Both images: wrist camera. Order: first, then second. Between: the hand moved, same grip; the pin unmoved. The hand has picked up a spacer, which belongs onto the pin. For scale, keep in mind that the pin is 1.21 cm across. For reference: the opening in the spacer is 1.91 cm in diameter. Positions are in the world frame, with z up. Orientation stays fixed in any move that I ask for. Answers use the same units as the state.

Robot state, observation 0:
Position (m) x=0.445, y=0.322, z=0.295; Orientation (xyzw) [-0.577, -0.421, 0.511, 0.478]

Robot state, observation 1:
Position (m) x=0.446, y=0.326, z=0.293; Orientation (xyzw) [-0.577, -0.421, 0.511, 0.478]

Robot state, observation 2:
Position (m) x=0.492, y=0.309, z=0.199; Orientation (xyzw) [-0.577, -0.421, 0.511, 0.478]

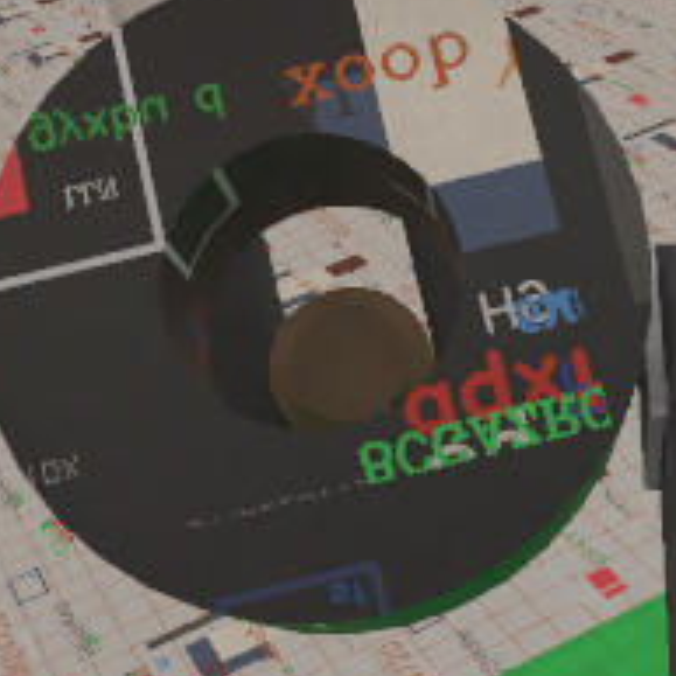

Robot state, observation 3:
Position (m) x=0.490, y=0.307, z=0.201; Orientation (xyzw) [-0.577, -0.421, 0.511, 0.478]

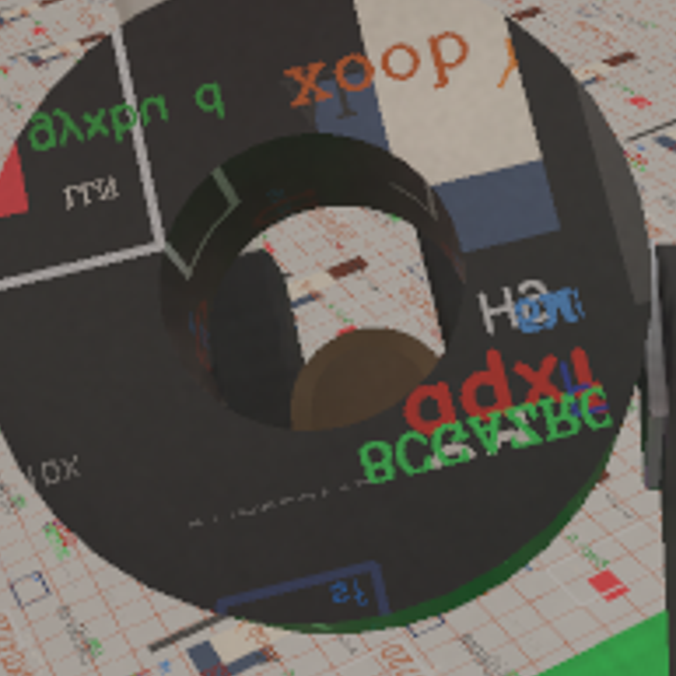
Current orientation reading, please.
[-0.577, -0.421, 0.511, 0.478]
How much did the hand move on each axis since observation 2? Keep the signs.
x=-0.002, y=-0.002, z=0.002
